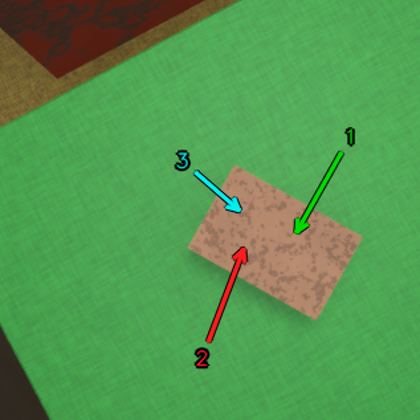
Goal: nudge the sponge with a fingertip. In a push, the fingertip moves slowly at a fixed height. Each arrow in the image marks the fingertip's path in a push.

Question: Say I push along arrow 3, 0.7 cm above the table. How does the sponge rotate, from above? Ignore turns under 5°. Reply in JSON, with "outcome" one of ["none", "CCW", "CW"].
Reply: {"outcome": "none"}
